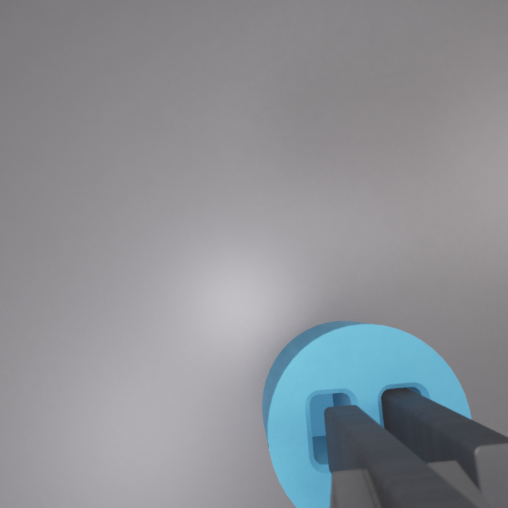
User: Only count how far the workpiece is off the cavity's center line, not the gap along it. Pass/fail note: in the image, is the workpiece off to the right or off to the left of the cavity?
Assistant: Off to the right
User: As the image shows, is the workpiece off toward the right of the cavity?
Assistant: Yes
